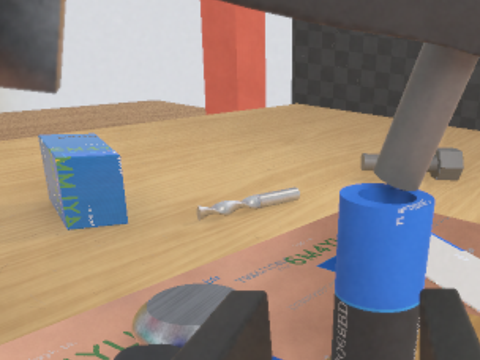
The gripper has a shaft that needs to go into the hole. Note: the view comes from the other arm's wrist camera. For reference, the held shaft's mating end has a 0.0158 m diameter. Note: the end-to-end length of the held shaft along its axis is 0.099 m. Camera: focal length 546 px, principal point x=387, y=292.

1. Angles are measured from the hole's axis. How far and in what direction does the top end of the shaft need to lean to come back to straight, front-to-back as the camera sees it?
7.9° away from the camera

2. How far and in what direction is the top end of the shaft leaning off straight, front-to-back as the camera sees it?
7.9° toward the camera

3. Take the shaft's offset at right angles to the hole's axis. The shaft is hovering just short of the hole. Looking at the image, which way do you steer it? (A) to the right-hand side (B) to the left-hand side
B

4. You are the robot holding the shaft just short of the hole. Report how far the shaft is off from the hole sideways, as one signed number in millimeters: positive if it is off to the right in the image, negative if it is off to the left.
+2.2 mm

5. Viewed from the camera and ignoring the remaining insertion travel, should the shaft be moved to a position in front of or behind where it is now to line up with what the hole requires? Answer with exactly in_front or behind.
in_front

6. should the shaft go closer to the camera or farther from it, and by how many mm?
closer to the camera, 12.0 mm

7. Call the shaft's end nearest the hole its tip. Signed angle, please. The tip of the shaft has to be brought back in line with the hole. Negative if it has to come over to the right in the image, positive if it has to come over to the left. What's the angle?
-16.9°
